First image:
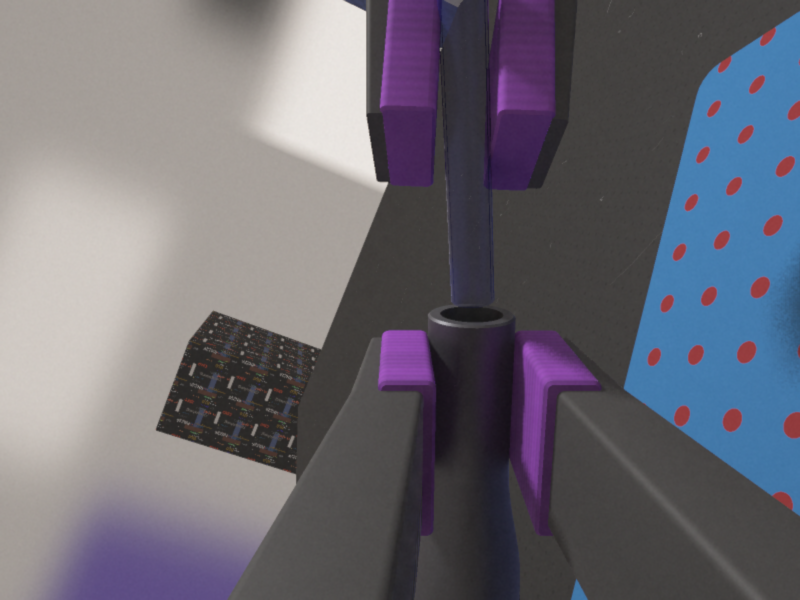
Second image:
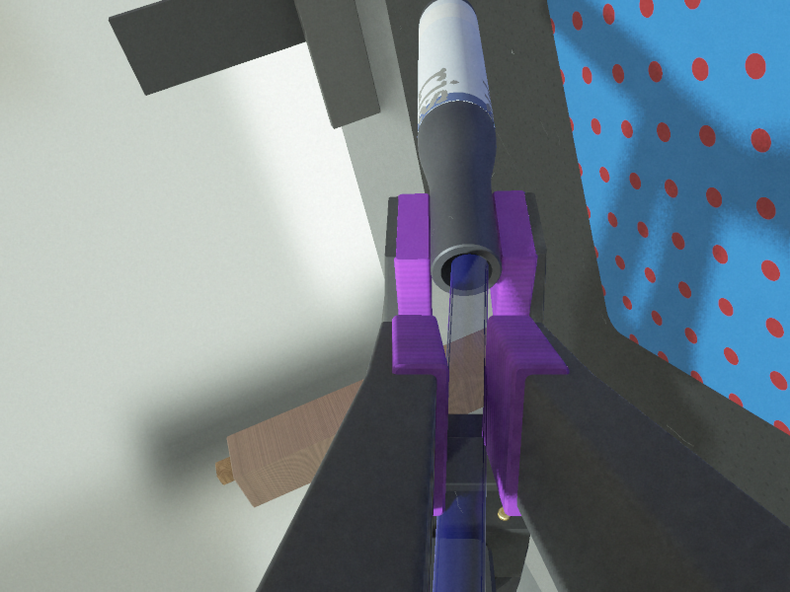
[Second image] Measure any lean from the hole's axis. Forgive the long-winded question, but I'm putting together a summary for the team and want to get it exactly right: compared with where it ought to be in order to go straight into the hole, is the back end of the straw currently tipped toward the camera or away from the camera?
Away
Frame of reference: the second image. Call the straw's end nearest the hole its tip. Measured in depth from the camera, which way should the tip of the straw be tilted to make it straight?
Away from the camera
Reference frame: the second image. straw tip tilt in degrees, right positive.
5
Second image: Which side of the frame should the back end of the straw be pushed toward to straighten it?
Right
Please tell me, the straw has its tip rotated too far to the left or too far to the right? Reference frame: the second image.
Too far to the right.
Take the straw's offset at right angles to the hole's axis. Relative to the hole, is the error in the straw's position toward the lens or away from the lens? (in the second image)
Toward the lens
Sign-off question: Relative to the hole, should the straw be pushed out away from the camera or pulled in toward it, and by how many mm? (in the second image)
Out away from the camera, 3.5 mm
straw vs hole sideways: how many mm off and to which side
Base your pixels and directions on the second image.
0.9 mm, right
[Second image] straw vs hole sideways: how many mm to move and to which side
0.9 mm, left
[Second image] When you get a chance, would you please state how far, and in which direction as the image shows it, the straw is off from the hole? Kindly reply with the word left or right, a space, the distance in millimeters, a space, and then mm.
right 0.9 mm
